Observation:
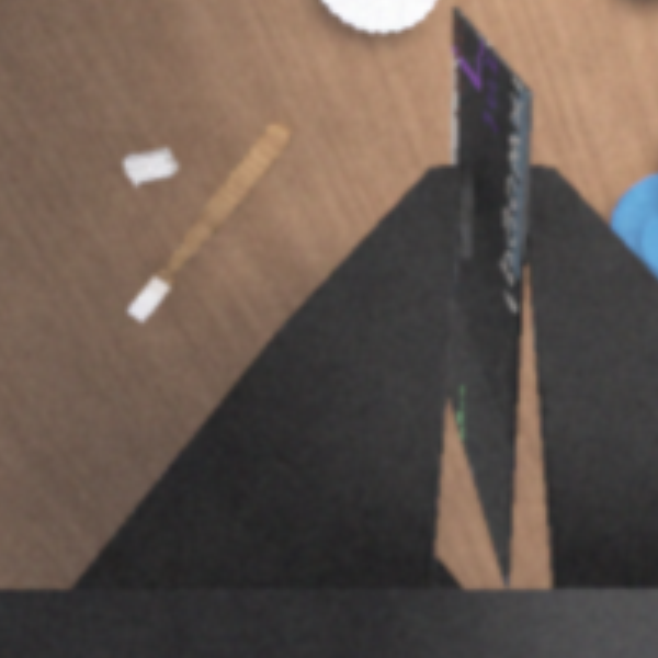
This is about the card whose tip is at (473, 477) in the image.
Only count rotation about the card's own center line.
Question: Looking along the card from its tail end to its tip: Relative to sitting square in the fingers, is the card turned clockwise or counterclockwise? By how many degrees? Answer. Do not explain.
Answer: counterclockwise, 13°
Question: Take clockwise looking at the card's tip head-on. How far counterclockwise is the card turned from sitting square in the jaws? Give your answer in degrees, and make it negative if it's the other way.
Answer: -13
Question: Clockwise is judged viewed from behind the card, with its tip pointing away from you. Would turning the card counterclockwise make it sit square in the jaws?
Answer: no
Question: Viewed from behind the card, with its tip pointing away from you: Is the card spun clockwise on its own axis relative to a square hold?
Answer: no
